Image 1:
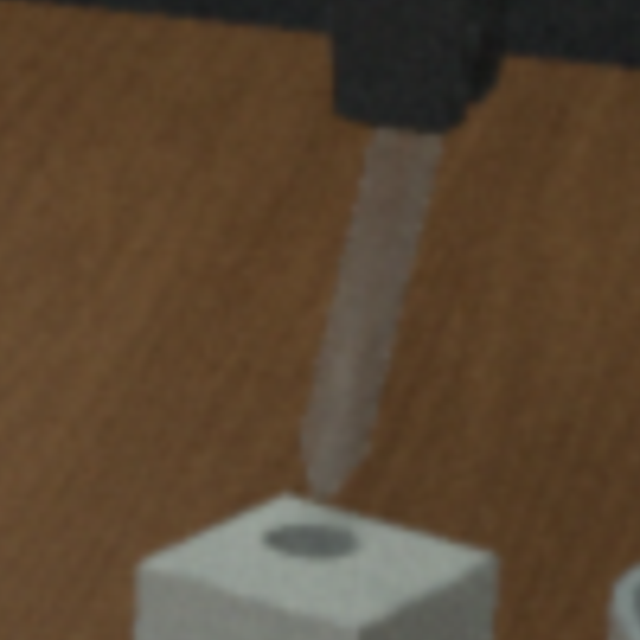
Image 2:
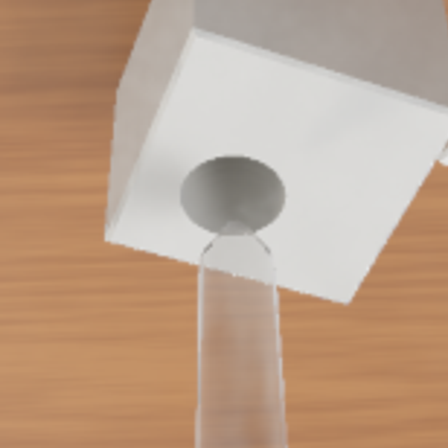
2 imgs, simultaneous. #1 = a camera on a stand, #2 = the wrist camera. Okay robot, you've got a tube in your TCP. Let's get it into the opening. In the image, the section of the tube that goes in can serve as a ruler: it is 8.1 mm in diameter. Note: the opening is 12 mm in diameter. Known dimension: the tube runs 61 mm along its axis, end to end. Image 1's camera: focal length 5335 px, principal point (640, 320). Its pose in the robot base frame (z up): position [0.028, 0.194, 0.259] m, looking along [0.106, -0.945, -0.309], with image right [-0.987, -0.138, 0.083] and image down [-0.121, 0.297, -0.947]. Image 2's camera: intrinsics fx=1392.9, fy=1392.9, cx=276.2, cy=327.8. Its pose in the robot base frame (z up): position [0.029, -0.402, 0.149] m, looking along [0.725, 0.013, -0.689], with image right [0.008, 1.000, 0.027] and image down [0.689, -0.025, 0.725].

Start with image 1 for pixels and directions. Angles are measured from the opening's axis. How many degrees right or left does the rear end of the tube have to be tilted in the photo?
9° left.
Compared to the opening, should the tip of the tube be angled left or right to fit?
Right.
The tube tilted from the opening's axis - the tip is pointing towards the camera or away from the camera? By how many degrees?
Away, 2°
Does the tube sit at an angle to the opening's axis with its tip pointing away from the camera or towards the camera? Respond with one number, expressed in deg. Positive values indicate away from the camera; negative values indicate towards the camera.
2
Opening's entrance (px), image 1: (312, 541)
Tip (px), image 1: (320, 497)
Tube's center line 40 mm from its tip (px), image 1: (394, 193)
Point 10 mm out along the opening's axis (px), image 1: (317, 464)
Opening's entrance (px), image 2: (232, 196)
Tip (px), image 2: (235, 228)
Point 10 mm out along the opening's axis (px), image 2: (233, 257)
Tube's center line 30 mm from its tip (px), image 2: (240, 404)
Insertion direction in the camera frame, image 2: [-0.03, -0.72, 0.69]
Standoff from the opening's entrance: 5.9 mm
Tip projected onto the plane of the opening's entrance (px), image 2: (235, 192)
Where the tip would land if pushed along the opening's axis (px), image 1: (317, 543)
